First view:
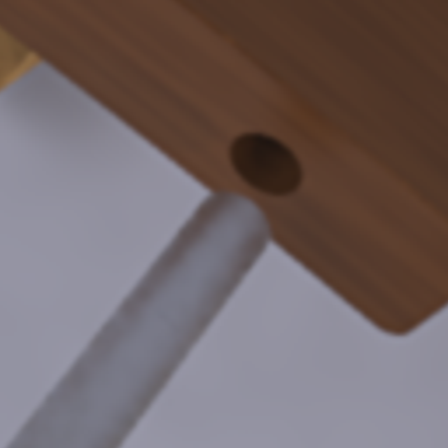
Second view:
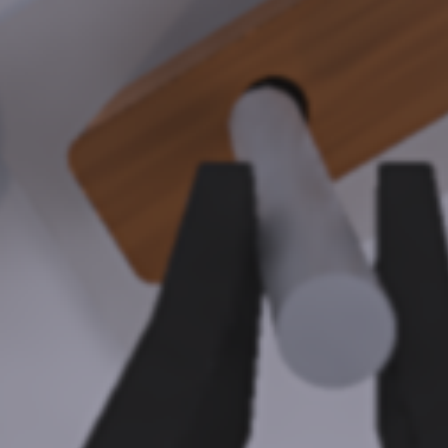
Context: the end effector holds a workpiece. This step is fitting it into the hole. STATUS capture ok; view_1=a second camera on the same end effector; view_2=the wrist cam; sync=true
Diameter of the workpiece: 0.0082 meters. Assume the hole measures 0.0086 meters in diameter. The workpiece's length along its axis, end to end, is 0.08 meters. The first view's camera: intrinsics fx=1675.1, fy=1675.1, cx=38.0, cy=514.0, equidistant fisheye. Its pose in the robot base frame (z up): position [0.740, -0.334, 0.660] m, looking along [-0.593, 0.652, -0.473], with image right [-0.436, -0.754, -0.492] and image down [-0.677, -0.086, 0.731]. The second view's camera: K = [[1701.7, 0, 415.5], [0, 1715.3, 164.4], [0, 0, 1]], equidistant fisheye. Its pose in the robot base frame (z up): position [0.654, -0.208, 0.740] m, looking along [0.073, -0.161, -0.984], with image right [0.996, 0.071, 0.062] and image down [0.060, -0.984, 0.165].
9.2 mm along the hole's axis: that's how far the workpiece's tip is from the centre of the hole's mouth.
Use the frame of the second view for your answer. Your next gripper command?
Swing the workpiece's tail end 5 deg to the left and 2 deg toward the top of the picture, pivoting on its tip. Move the workpiece 0.8 mm to the right. Then slide it straight in.
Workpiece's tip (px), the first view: (234, 224)
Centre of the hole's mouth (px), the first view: (265, 164)
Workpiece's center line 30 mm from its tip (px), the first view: (94, 407)
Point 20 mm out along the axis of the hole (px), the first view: (182, 286)
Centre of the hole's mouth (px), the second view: (274, 111)
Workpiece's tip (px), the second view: (265, 124)
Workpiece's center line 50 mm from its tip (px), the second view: (300, 227)
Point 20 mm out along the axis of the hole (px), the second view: (270, 136)
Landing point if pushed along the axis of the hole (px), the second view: (267, 113)
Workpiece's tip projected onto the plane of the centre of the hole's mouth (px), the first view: (270, 170)
